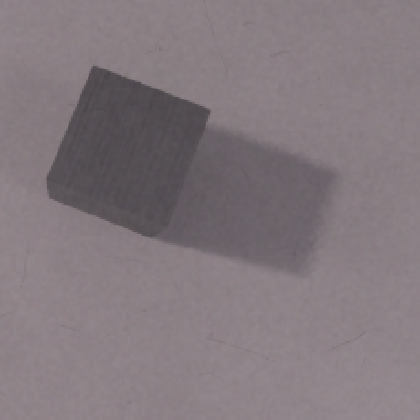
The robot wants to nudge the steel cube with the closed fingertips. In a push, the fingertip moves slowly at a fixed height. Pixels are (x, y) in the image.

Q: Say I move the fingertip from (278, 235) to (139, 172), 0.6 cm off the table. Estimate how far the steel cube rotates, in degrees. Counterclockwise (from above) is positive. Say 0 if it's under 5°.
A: 0
